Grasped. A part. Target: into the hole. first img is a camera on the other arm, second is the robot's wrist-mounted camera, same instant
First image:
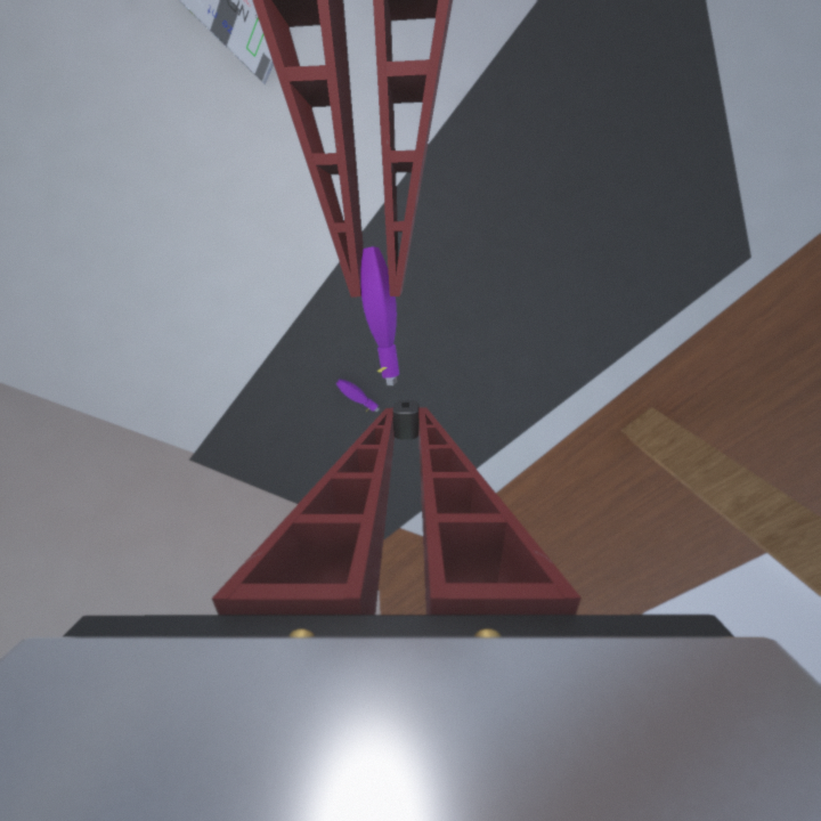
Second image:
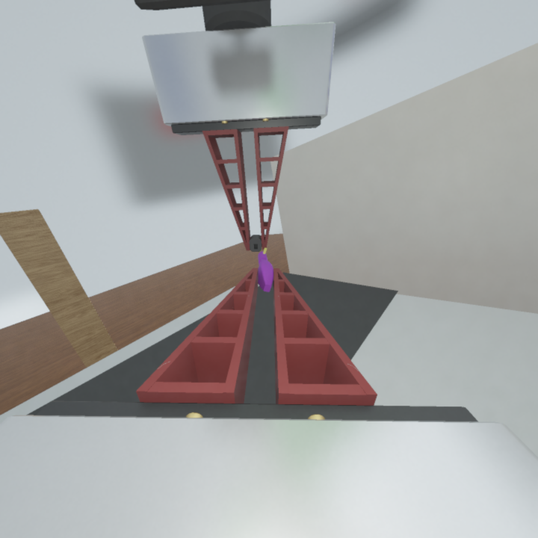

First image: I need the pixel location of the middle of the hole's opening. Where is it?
[405, 404]
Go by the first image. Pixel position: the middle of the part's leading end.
[392, 383]
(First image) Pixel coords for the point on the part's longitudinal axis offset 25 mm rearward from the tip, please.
[384, 336]
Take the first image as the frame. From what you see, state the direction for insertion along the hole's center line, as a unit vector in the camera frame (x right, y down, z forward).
[0.01, 0.89, 0.45]
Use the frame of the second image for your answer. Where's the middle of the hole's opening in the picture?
[255, 246]
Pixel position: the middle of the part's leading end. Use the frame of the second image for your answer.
[261, 253]
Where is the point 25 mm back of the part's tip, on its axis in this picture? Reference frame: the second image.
[263, 264]
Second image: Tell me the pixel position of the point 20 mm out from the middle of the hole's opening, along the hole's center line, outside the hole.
[254, 253]
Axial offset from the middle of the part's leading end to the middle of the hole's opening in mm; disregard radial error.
10.2 mm
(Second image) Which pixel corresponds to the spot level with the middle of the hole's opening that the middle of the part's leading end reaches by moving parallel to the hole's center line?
[262, 250]
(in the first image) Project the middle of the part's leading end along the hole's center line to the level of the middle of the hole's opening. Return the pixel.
[393, 401]
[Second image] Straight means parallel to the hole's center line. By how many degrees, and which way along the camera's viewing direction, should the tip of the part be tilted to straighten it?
2° away from the camera
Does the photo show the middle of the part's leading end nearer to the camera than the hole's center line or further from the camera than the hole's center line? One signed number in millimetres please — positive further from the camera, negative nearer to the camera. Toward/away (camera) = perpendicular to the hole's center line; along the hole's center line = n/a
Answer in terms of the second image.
3.5
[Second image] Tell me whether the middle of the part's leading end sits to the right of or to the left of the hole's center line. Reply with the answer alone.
right
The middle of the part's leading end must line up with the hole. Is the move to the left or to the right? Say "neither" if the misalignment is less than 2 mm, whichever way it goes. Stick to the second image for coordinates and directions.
left
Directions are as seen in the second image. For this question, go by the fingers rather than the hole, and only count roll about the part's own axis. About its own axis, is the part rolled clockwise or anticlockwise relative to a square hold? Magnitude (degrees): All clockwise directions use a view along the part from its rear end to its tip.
Hard to tell from this view: probably between 46 deg clockwise and 4 deg anticlockwise. I'd look again from closer, or from another side.
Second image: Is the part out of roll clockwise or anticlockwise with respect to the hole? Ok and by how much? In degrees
Unclear from this view: somewhere between 43 deg clockwise and 8 deg anticlockwise. I'd look again from closer, or from another side.
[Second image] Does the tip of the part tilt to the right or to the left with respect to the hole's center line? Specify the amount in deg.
left, 7 deg
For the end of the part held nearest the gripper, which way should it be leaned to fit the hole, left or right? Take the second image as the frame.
left
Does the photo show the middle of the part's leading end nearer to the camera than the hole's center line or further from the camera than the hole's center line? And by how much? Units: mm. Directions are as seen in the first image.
further, 5.5 mm
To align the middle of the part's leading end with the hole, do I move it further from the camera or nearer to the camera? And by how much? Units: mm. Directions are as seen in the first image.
nearer, 5.5 mm
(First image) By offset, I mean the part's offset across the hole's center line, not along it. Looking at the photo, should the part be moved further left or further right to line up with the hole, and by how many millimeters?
Further right, 6.6 mm
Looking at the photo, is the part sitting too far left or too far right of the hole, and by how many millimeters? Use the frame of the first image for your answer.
Too far left, 6.6 mm
